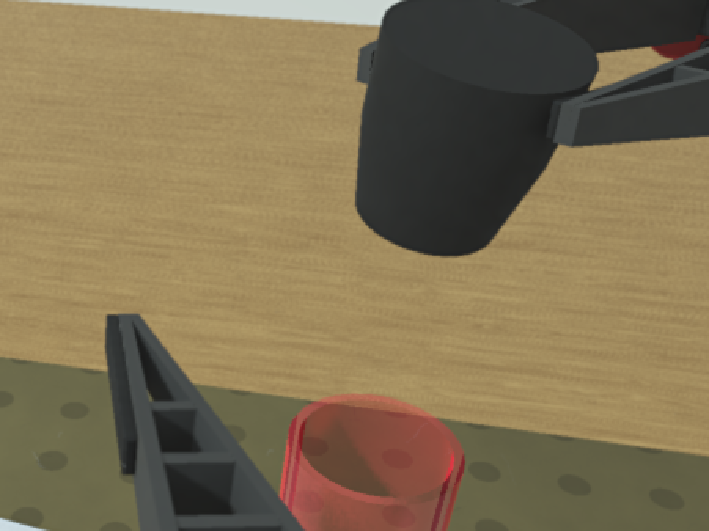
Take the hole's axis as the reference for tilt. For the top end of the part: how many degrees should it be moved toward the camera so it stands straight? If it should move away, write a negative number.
-7.8°
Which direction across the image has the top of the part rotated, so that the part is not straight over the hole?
Right
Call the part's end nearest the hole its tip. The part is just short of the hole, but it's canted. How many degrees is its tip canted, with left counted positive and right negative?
+7.2°
